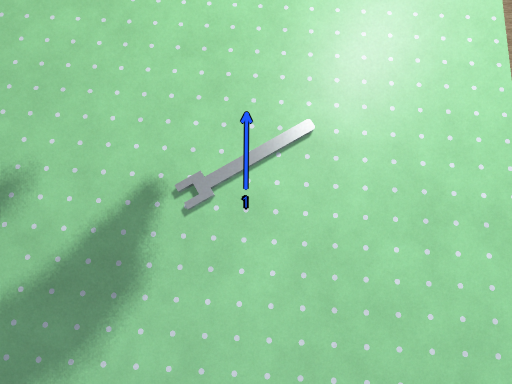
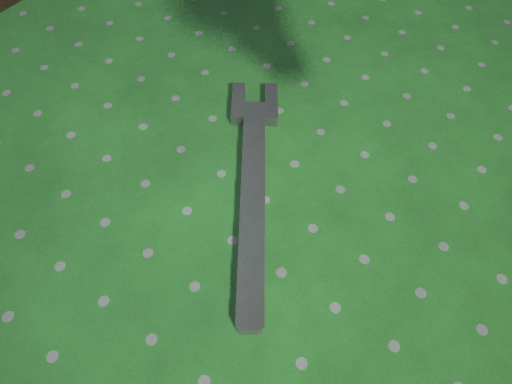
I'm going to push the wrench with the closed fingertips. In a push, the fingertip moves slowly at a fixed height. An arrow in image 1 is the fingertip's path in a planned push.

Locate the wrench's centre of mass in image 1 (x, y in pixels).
(242, 163)
